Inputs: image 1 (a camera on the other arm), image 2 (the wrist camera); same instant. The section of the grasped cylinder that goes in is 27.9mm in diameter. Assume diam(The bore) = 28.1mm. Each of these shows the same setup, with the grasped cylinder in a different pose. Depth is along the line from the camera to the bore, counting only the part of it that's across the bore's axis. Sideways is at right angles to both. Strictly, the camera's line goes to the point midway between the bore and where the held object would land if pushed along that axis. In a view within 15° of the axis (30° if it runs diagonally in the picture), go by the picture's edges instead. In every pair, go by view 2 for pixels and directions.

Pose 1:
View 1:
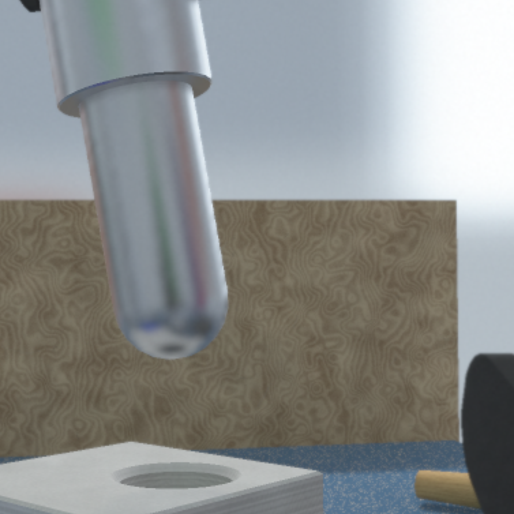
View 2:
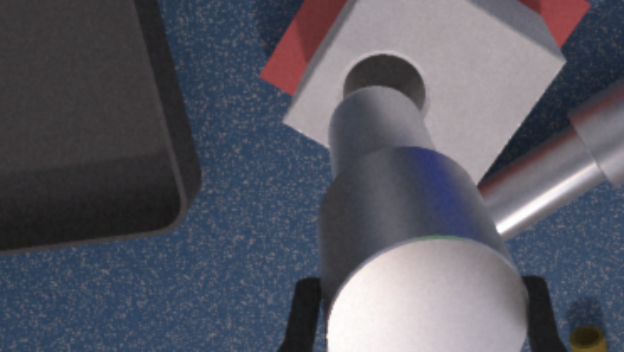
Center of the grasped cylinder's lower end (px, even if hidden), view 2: (371, 116)
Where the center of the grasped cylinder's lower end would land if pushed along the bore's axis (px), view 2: (377, 84)

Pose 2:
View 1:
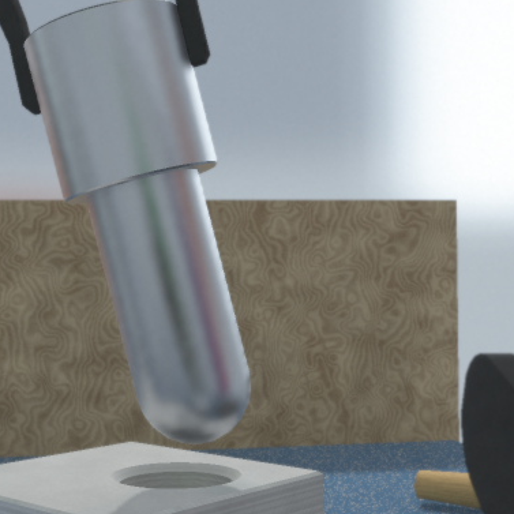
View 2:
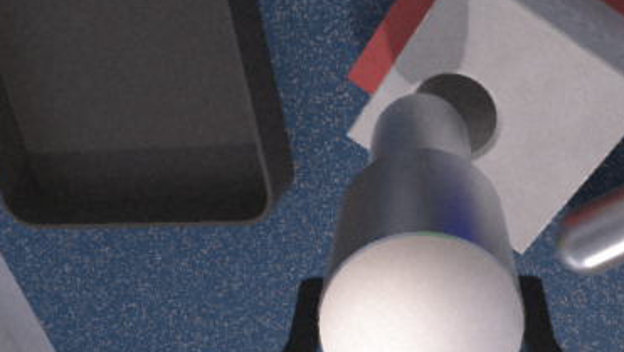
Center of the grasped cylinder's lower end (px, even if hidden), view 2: (420, 124)
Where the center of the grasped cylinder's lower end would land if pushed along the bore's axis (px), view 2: (426, 113)
